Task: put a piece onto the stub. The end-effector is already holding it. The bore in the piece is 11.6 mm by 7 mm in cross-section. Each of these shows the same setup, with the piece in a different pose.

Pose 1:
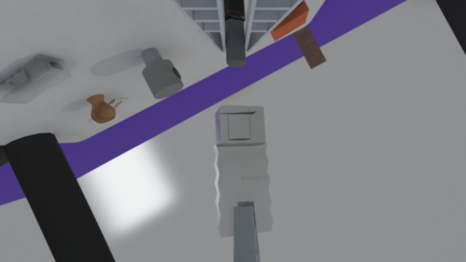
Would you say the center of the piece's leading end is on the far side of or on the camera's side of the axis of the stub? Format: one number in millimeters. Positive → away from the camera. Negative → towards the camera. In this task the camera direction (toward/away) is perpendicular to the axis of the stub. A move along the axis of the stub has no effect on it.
-0.1
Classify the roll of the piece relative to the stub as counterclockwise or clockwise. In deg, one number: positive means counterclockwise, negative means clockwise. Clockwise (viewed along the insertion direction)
0
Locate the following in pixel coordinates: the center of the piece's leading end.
[238, 110]
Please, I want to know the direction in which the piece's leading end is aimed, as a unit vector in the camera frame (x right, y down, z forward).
[-0.05, -0.98, 0.17]

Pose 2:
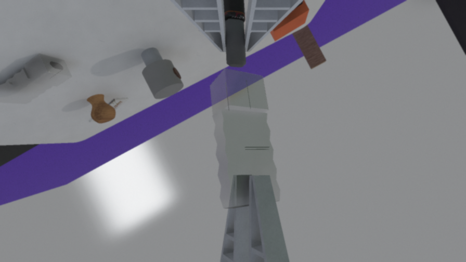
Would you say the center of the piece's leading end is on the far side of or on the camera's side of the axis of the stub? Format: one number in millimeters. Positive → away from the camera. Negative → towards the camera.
-6.0
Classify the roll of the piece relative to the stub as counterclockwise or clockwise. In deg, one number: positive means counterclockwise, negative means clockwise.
-16
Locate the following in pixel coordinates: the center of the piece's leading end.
[236, 80]
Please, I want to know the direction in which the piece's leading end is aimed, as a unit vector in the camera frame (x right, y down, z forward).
[-0.11, -0.96, 0.27]

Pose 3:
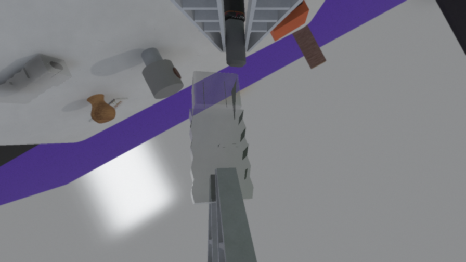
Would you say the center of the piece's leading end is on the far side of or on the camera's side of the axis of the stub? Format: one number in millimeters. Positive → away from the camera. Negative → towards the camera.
-2.0
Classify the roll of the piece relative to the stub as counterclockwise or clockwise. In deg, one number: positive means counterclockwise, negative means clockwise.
0
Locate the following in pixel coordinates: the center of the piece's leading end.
[213, 82]
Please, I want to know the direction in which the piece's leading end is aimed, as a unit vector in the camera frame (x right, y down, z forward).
[-0.09, -0.92, 0.37]

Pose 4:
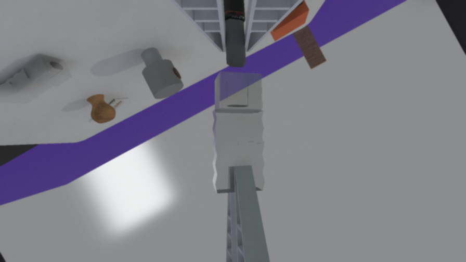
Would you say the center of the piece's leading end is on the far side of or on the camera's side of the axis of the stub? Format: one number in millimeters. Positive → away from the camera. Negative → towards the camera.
0.0
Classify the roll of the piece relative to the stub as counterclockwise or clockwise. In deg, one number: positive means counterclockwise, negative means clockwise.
0
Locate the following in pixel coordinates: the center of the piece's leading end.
[237, 77]
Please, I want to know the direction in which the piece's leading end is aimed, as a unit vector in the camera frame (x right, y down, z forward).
[-0.01, -1.00, 0.05]

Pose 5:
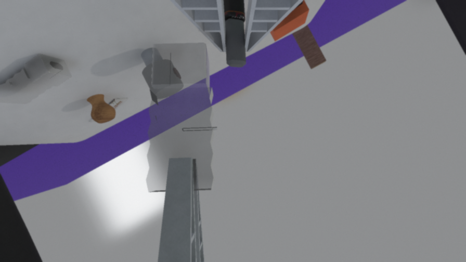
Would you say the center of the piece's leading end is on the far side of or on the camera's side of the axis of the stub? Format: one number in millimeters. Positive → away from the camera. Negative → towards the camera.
-16.9
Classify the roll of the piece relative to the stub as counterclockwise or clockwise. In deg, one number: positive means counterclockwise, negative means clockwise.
12
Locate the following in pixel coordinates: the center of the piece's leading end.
[183, 54]
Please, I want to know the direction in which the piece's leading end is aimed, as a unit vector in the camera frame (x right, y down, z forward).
[-0.04, -0.98, 0.19]

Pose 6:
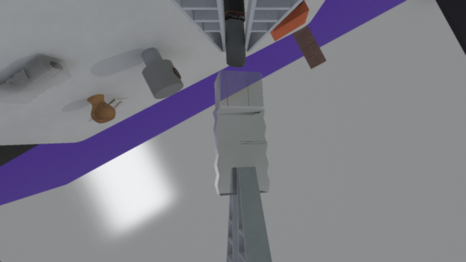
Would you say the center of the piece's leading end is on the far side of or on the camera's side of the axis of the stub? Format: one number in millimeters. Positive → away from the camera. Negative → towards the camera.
0.0
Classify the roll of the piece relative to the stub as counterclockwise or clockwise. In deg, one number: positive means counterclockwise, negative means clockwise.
0
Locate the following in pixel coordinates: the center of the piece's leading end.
[237, 78]
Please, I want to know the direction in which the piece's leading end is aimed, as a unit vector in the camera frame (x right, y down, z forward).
[-0.04, -0.98, 0.17]

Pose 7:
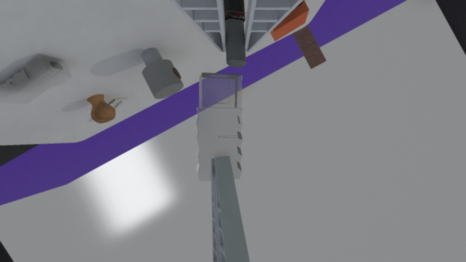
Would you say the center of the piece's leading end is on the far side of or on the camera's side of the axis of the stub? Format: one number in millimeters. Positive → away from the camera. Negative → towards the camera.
7.3
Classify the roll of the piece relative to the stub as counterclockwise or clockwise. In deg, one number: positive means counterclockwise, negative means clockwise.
0
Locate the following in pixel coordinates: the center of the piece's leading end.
[219, 76]
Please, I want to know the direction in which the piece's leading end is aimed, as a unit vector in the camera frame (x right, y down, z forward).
[0.02, -1.00, -0.09]

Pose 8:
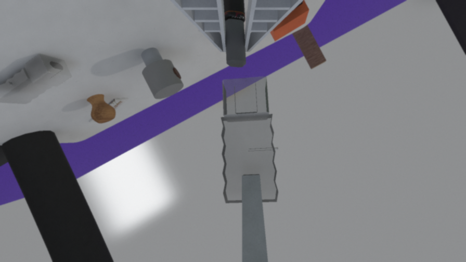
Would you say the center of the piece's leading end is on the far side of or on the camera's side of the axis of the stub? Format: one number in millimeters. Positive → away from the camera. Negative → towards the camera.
-0.2
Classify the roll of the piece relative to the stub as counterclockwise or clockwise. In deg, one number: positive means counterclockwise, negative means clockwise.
19
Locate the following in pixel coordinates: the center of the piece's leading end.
[244, 84]
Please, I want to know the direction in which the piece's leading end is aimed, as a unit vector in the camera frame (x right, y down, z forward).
[-0.04, -0.98, 0.17]
